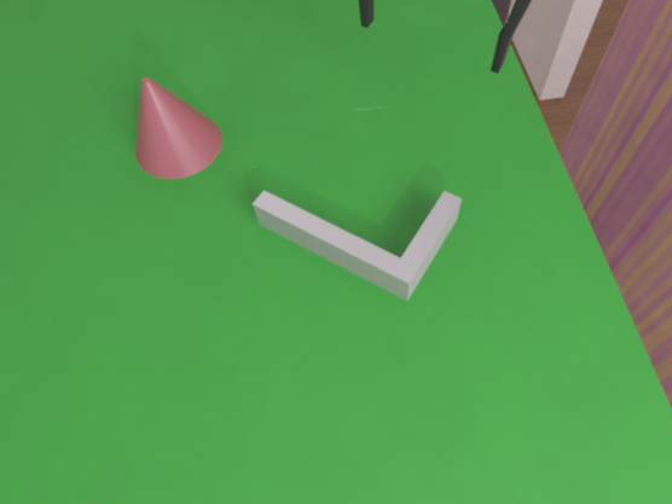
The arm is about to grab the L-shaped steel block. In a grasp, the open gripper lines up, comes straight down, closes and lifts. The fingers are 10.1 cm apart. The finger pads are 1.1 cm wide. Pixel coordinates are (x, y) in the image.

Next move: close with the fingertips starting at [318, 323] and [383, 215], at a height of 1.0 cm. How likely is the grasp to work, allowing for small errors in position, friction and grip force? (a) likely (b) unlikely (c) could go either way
a
